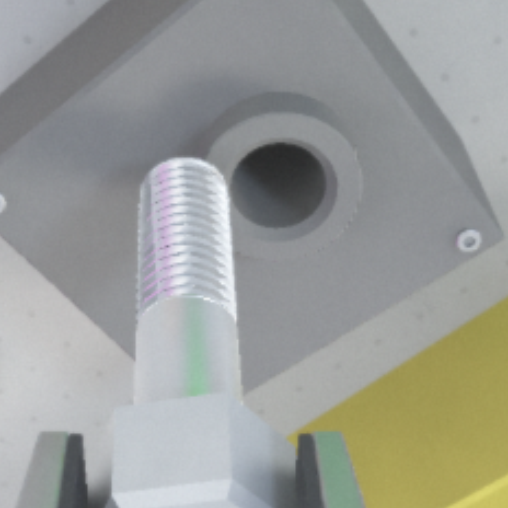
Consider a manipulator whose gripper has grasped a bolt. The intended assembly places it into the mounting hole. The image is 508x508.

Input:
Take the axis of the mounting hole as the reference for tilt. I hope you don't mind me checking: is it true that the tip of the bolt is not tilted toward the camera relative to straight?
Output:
No
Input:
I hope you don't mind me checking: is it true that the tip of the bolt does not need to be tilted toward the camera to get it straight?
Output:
Yes
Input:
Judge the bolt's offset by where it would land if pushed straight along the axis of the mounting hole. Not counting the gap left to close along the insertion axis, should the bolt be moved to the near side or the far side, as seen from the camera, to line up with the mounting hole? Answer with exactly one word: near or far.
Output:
far
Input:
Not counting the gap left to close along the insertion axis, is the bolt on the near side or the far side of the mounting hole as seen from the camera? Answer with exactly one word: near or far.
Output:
near
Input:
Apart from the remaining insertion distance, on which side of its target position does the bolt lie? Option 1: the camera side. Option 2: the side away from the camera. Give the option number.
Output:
1
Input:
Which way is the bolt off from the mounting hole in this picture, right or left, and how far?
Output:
Left, 16.9 mm
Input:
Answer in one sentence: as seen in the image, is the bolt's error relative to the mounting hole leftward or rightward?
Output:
Its error is leftward.
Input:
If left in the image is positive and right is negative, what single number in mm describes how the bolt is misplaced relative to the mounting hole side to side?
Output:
+16.9 mm
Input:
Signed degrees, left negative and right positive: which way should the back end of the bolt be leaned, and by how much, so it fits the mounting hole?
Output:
-2°
